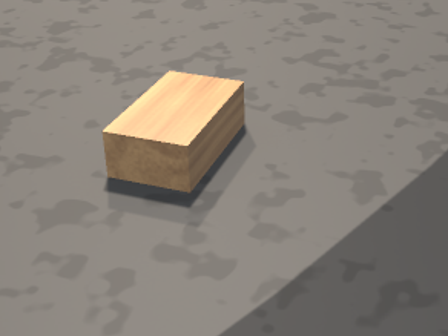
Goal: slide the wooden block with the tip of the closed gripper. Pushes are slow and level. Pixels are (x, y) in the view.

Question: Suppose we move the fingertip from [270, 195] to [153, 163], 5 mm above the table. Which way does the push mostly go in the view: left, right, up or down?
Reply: left

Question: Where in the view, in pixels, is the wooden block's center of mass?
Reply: [179, 126]

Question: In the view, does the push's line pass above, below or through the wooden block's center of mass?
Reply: Below it

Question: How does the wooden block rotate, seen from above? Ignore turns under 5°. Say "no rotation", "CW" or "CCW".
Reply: CW
